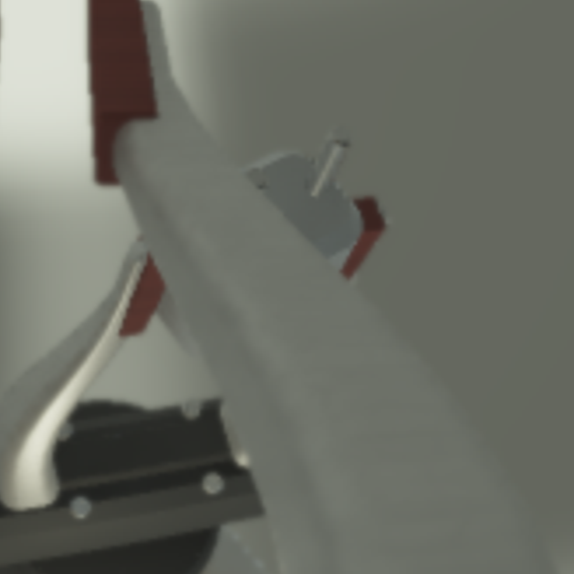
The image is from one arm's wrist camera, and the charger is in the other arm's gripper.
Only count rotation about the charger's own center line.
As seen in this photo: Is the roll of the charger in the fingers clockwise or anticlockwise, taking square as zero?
anticlockwise
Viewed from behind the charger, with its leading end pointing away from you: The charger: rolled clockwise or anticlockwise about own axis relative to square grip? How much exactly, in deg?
clockwise, 19°
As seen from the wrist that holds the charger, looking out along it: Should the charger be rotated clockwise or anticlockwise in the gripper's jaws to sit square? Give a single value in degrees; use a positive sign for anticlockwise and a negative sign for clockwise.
19
